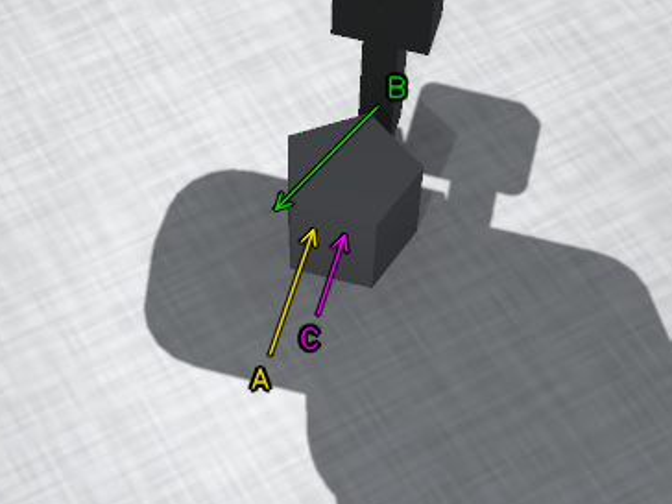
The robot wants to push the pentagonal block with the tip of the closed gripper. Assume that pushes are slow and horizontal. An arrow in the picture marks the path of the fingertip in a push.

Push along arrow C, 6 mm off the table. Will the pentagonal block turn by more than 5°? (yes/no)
no
